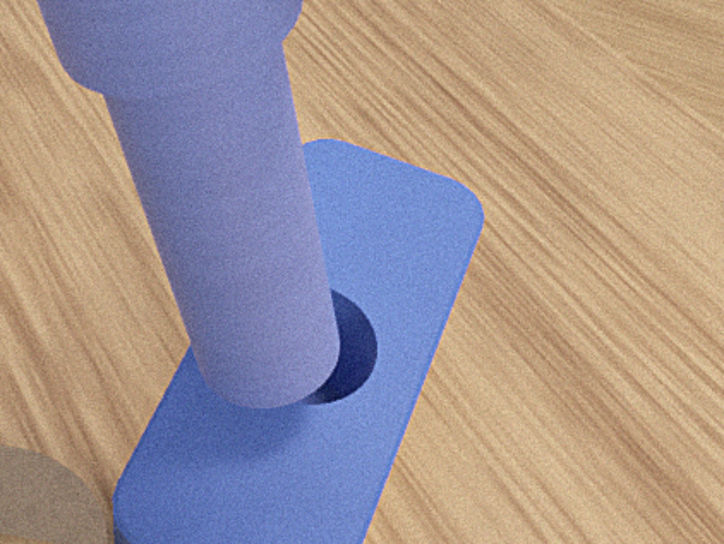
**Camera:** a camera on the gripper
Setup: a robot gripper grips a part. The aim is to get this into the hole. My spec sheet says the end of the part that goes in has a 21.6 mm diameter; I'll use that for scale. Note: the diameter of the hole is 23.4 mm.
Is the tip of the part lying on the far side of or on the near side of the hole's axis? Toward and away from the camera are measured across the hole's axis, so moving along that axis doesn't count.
near side
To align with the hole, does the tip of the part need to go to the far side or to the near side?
far side
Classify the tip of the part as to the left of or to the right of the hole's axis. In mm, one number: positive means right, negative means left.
-6
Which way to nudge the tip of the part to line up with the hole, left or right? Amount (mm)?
6 mm right
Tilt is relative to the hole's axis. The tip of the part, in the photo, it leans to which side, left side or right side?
right
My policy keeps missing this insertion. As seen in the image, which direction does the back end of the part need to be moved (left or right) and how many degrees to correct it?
Right, 16.6 degrees
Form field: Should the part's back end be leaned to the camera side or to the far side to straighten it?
The back end should be leaned 4.0° to the camera side.
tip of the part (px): (267, 349)
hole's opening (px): (306, 341)
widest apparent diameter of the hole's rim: 143 px
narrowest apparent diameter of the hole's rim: 119 px
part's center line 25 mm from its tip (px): (237, 237)
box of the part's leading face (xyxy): [198, 295, 339, 408]
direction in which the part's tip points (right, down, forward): [0.26, 0.66, 0.71]
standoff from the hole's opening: 12 mm
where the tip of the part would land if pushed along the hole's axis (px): (259, 387)
